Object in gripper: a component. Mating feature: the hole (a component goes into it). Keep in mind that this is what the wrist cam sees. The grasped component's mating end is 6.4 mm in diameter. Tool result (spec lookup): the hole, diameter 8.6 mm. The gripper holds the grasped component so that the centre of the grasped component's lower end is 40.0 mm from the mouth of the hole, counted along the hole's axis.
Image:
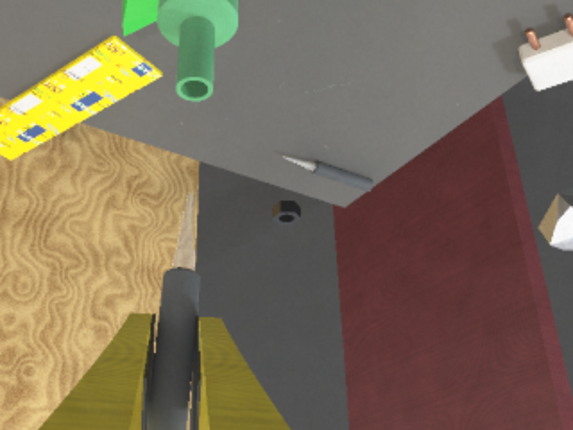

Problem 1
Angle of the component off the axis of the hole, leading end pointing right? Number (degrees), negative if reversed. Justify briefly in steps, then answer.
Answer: Leading end at (190, 192)
50 mm back along its center line: (172, 365)
If it were straight, that would be at (183, 363)
The difference has a component of 10.4 px left
At about 4.01 px/mm, that's 10.4 / 4.01 = 2.6 mm
Its rear end leans asin(2.6 / 50) = 3° that way, so its leading end points right
Final answer: 3
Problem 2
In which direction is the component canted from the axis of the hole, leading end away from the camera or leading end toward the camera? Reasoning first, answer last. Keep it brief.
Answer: If it were straight, the component would be seen about 58° from end-on
It's seen about 61° from end-on
Its rear end leans 61 - 58 = 3° away from the camera, so its leading end points toward the camera
Final answer: Toward
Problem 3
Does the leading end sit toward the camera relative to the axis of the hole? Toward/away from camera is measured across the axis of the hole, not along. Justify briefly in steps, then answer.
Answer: Leading end at (190, 192), hole at (194, 89)
Gap along the axis ≈ 40.0 mm
Pushed straight in, it lands at (195, 83)
Its miss has a component of 5.7 px toward the camera
Scale that way ≈ 2.09 px/mm
Offset = 5.7 / 2.09 = 2.7 mm
Final answer: Yes
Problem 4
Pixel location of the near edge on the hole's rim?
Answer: (194, 80)
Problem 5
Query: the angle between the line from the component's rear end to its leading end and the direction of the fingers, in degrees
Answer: 52°
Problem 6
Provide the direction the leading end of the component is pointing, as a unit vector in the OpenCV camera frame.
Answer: [0.11, -0.87, 0.47]
